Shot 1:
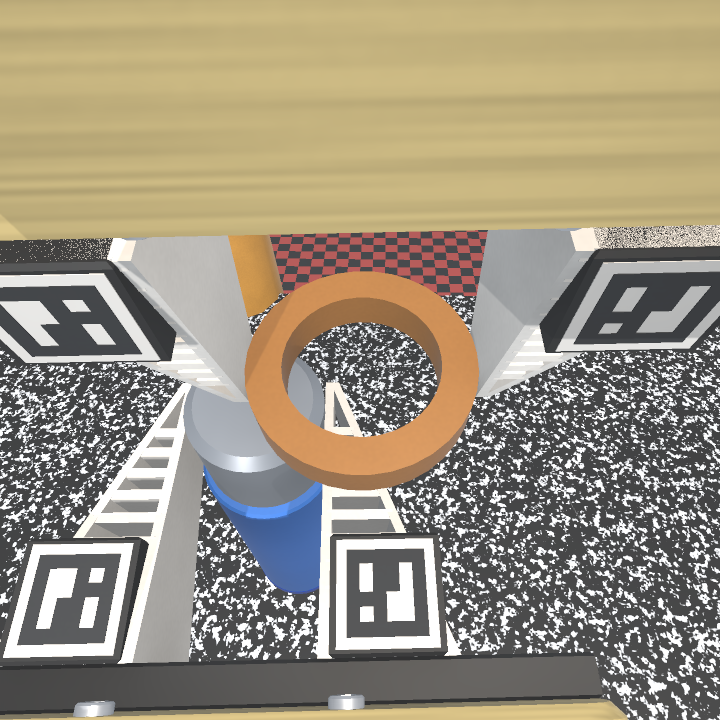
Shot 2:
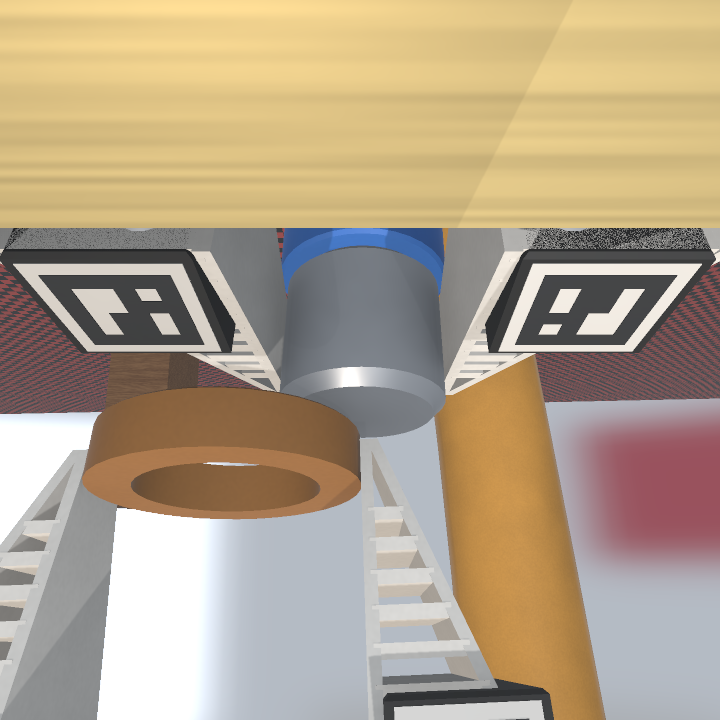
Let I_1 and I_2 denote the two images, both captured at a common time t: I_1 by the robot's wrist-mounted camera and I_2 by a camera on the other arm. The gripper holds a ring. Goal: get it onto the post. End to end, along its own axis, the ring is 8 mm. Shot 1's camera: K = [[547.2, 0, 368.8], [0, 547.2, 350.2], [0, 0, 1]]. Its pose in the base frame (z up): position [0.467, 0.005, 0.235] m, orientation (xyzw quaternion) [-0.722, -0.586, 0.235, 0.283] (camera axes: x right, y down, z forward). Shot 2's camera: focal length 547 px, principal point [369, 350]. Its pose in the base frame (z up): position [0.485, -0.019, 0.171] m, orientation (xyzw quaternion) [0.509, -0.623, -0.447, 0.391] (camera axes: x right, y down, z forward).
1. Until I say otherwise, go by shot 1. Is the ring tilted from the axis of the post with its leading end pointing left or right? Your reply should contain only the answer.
Right

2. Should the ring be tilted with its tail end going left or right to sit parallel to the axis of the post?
Right

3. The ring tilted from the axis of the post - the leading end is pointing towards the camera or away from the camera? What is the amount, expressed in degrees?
Away, 1°

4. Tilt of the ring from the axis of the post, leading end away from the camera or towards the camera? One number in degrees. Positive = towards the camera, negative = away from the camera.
-1

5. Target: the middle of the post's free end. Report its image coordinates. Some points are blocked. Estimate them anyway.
[253, 400]

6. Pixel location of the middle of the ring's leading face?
[362, 383]

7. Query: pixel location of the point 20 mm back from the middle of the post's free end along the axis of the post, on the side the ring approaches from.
[233, 339]

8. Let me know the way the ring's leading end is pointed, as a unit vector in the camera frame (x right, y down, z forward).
[0.01, 0.52, 0.85]

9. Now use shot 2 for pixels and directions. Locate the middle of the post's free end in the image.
[362, 414]

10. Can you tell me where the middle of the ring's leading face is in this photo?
[233, 439]

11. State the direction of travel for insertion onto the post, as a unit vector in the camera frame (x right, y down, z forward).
[0.00, -0.89, 0.46]

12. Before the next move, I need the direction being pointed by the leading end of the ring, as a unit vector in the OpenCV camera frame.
[-0.04, -0.87, 0.48]

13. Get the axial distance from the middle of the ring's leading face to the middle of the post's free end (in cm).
0.35 cm

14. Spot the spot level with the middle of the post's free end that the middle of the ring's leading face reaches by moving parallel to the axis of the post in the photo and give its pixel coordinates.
[235, 418]

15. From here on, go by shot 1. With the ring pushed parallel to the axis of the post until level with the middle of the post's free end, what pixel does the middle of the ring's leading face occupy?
[362, 393]

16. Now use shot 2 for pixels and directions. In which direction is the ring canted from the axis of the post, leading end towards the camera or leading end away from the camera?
Away

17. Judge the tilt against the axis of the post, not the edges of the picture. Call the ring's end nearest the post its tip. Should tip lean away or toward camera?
toward
